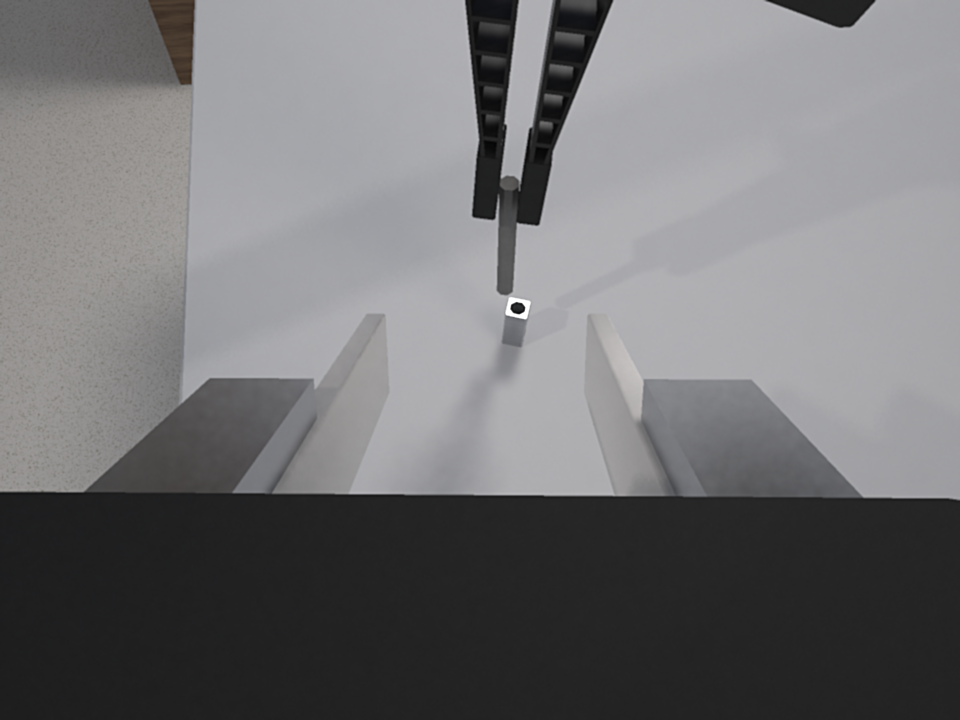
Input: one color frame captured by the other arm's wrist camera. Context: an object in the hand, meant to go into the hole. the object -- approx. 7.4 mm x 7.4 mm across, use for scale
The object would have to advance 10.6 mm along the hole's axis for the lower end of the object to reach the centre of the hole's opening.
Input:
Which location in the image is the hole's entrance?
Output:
[517, 308]
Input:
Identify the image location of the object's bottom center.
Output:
[505, 288]
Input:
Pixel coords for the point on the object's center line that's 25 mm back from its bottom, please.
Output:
[506, 253]
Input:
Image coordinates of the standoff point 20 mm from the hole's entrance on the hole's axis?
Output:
[521, 282]
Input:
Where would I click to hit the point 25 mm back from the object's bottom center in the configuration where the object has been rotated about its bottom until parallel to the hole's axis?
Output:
[509, 253]
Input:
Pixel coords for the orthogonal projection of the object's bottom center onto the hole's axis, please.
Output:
[519, 294]
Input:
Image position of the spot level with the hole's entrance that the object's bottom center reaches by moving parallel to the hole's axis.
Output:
[503, 302]
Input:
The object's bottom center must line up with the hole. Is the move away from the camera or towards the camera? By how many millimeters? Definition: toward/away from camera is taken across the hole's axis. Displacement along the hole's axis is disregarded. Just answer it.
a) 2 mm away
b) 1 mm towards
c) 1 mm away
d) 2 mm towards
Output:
d
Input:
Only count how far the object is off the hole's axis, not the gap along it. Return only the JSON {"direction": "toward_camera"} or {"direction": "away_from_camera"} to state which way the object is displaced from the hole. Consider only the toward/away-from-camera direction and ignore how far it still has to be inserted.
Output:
{"direction": "away_from_camera"}
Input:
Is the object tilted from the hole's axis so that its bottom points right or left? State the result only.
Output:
right
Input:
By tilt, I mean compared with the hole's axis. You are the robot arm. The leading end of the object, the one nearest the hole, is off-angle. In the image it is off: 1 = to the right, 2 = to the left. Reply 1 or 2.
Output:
1
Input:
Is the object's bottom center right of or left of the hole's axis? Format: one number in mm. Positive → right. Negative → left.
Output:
-7
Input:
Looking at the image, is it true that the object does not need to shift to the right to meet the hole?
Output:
No
